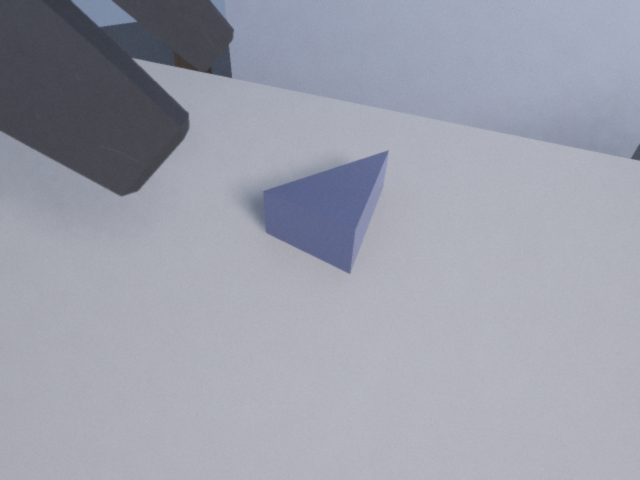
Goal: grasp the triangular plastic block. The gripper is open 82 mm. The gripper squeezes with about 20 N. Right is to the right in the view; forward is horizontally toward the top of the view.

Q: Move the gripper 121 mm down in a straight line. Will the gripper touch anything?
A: Yes.
